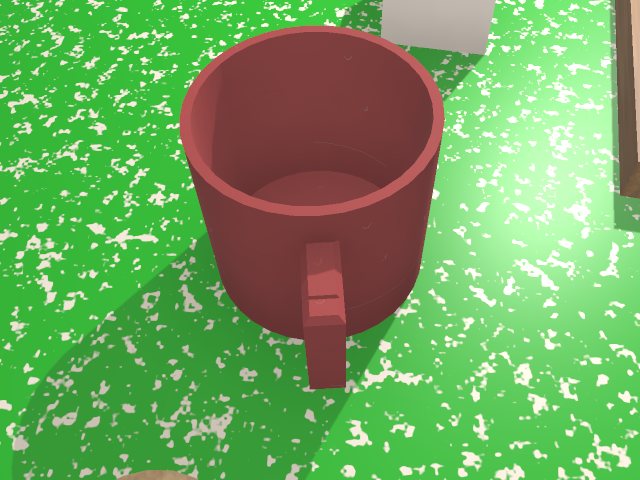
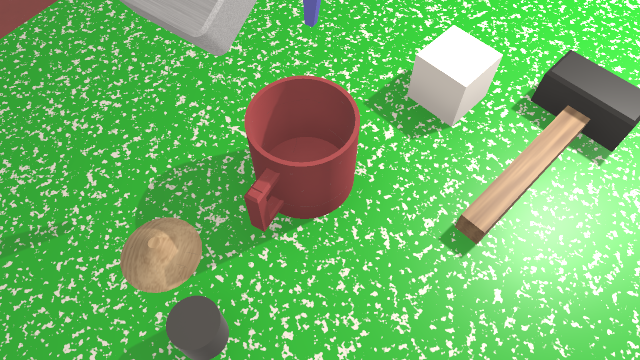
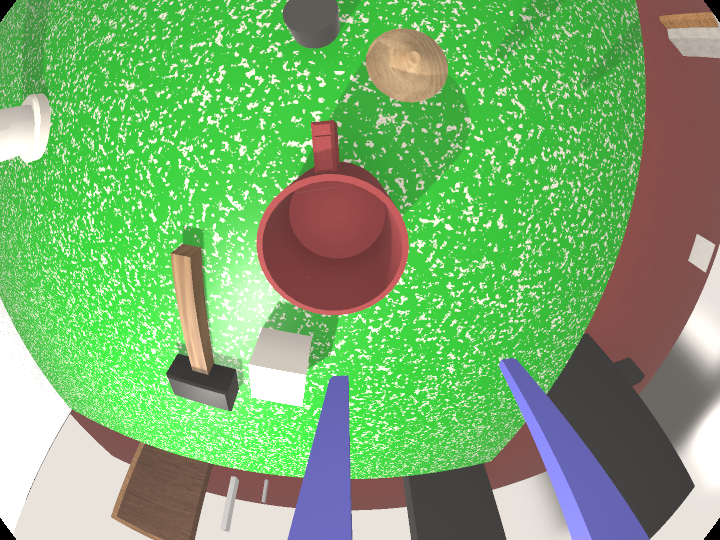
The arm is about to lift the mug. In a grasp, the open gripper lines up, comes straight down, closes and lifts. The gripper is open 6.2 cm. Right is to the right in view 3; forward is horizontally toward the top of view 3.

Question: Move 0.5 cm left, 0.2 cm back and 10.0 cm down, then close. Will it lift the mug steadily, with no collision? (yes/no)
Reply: yes

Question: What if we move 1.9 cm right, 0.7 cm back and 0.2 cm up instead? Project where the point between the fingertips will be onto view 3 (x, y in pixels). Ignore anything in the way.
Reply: (471, 381)

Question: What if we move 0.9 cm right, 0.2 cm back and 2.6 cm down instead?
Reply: (435, 331)
